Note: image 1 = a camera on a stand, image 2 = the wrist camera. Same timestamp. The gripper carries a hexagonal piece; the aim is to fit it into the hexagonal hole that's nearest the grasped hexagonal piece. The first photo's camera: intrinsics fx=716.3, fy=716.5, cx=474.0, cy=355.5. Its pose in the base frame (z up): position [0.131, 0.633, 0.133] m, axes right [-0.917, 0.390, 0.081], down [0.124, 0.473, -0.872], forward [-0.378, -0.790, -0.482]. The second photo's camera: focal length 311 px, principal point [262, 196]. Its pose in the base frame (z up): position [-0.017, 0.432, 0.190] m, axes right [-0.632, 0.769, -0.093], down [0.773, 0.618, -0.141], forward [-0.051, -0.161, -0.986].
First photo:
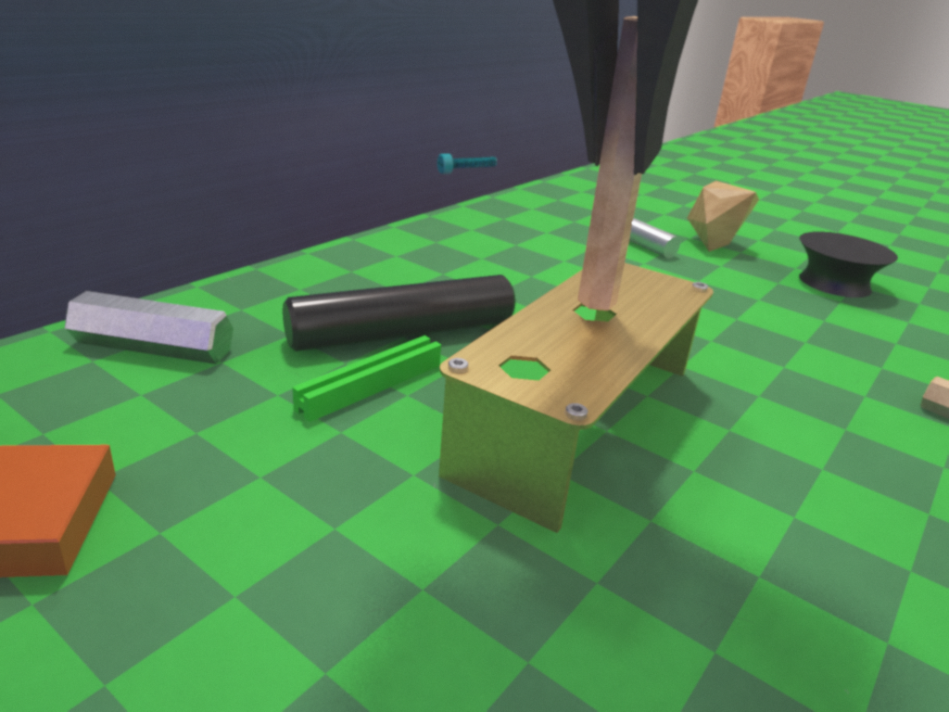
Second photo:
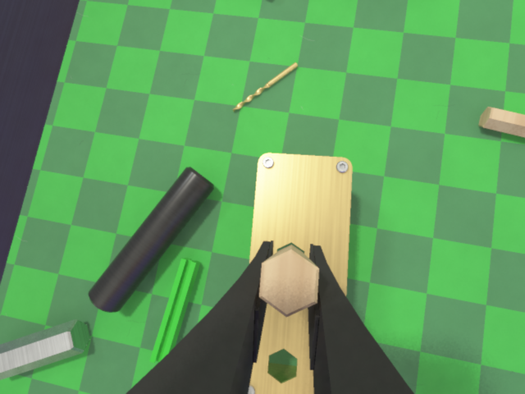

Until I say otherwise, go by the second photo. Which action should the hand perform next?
It's lined up and straight, so slide it straight in.
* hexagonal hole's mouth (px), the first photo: [594, 312]
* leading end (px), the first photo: [596, 303]
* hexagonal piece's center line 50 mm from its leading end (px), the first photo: [621, 164]
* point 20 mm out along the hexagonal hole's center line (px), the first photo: [603, 260]
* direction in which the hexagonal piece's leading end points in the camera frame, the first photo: [-0.08, 0.87, 0.48]
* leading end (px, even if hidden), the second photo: [290, 258]
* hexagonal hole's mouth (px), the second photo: [290, 258]
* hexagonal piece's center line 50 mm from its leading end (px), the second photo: [290, 266]
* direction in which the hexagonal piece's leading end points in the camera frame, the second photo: [0.09, 0.14, 0.99]
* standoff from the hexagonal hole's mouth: 3.6 mm
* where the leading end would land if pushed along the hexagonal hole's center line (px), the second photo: [290, 258]
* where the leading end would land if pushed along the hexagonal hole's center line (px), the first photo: [595, 312]
